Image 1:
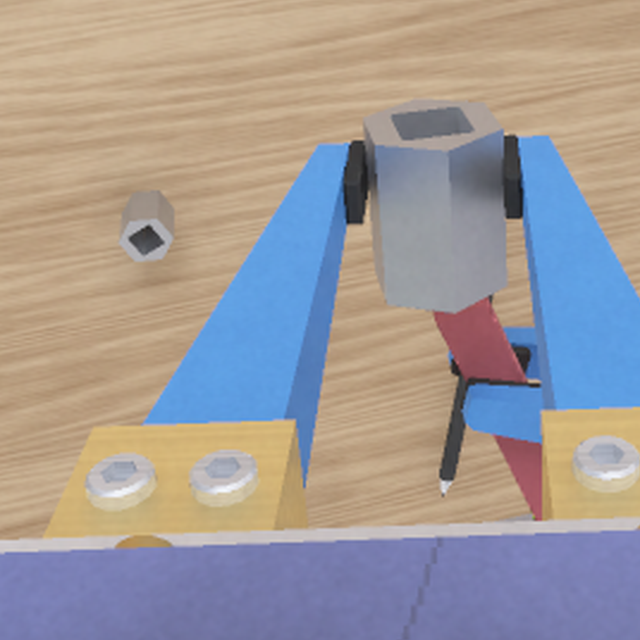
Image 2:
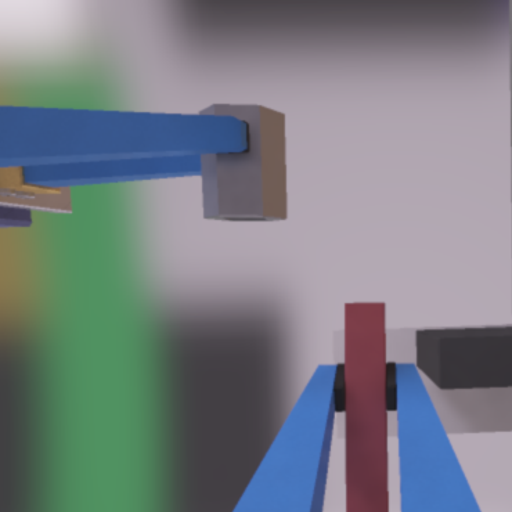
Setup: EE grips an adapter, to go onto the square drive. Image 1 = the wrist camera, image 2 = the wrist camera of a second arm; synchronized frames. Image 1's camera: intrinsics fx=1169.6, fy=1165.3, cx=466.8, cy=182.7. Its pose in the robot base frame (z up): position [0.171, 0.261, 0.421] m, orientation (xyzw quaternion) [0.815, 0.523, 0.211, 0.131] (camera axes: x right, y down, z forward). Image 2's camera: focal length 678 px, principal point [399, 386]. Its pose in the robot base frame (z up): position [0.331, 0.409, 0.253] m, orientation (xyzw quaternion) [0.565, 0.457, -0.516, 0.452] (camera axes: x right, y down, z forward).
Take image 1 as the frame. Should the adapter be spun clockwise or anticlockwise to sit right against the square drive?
clockwise

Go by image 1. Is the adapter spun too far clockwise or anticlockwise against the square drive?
anticlockwise

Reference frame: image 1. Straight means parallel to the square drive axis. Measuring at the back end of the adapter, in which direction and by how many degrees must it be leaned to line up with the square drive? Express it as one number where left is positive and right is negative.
+20.0°

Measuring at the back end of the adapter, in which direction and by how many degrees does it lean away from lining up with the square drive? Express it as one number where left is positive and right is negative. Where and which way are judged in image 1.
-20.0°

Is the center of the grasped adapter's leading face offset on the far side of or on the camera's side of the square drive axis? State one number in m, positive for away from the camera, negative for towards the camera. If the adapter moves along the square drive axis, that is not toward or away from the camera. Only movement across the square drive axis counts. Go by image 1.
-0.0287

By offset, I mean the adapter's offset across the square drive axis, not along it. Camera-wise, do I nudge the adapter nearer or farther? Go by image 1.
farther
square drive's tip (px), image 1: [457, 300]
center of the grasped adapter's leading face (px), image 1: [440, 280]
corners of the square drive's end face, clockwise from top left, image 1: [429, 296], [478, 275], [487, 303], [436, 325]
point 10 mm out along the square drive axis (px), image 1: [435, 255]
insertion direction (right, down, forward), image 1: [0.37, 0.81, 0.46]
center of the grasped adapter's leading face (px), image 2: [245, 219]
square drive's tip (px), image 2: [365, 308]
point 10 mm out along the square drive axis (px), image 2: [364, 268]
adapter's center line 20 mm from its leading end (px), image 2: [242, 132]
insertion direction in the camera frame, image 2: [0.02, 0.98, -0.17]
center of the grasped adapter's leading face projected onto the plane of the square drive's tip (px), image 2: [244, 308]
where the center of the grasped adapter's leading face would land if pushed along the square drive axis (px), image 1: [495, 392]

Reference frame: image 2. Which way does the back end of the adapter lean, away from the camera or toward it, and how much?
Toward the camera, 20.0 degrees.

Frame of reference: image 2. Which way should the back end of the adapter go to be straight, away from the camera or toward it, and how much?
Away from the camera, 20.0 degrees.
